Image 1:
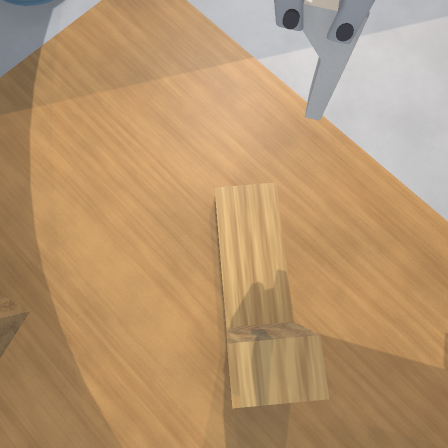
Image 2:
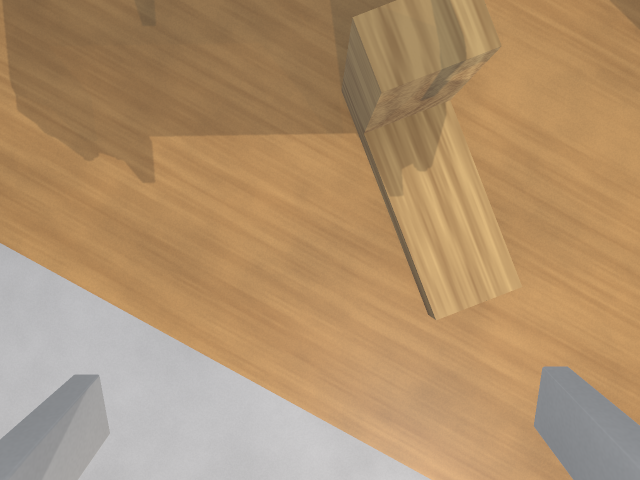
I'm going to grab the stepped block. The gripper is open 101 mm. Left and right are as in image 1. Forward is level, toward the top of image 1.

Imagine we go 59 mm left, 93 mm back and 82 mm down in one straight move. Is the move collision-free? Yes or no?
Yes
